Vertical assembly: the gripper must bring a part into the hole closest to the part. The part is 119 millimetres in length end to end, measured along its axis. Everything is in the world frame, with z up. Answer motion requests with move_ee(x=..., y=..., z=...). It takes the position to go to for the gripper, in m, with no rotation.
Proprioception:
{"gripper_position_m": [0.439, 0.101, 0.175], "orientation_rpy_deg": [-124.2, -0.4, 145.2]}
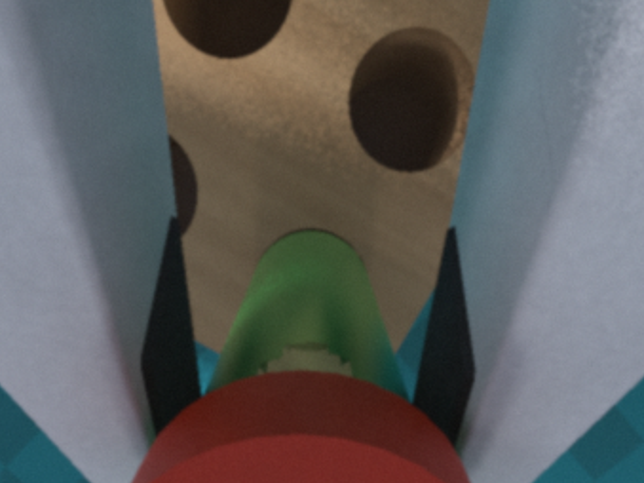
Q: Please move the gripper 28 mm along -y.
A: move_ee(x=0.439, y=0.073, z=0.175)

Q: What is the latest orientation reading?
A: [-124.2, -0.4, 145.2]
